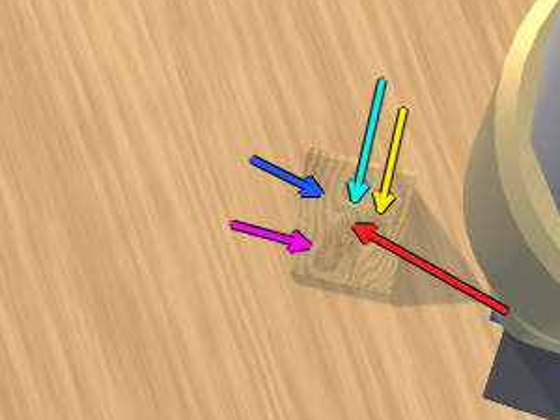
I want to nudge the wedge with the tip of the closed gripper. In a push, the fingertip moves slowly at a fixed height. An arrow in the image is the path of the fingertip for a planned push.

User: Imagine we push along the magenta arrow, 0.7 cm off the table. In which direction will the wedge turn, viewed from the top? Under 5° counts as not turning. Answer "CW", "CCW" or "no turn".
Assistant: CCW
